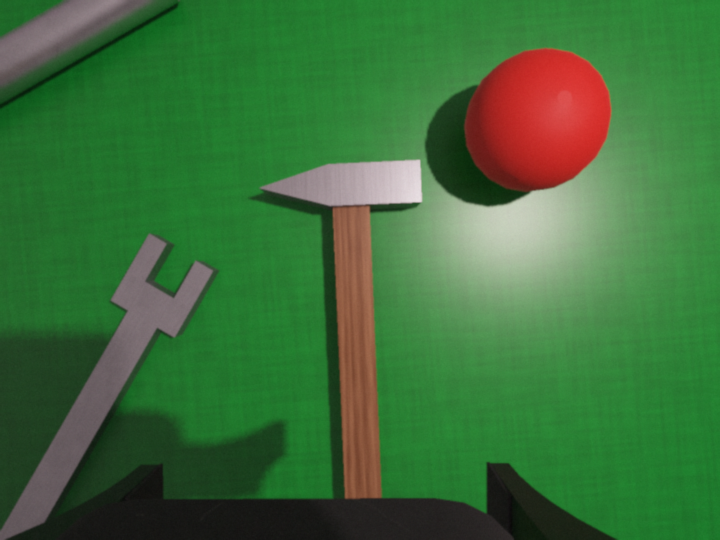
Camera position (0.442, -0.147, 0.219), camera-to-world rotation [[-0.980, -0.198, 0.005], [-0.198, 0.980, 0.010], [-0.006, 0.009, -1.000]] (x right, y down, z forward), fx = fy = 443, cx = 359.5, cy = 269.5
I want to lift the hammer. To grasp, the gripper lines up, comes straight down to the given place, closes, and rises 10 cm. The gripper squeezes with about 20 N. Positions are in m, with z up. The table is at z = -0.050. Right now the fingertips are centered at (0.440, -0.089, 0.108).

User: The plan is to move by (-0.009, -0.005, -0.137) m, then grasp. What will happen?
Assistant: The fingers miss it, and close on air.

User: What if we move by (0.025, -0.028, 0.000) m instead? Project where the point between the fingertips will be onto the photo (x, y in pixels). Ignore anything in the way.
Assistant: (250, 365)

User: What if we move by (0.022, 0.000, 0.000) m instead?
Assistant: (237, 477)
